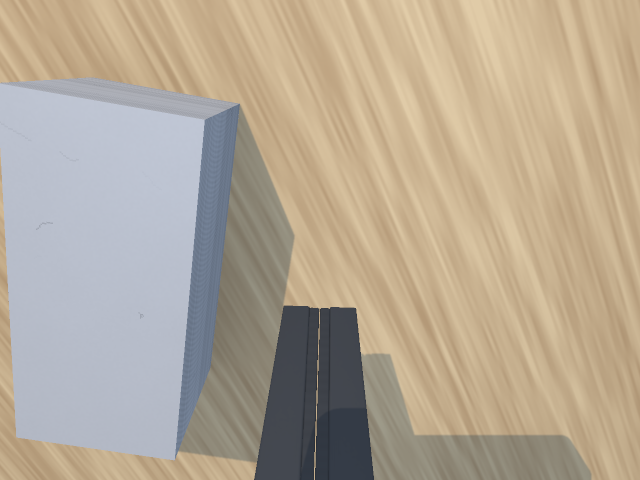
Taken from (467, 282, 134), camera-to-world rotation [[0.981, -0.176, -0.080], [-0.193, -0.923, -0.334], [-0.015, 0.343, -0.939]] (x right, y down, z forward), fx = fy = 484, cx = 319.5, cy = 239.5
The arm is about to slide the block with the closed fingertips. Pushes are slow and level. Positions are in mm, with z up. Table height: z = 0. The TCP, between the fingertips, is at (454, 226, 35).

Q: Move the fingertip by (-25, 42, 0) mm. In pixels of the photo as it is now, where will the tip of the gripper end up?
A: (163, 174)

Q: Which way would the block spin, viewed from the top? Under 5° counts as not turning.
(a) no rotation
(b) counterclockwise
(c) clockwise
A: b

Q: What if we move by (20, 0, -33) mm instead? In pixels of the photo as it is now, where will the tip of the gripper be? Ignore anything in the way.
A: (388, 257)

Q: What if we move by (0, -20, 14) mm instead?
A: (335, 439)

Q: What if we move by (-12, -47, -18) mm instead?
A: (310, 437)
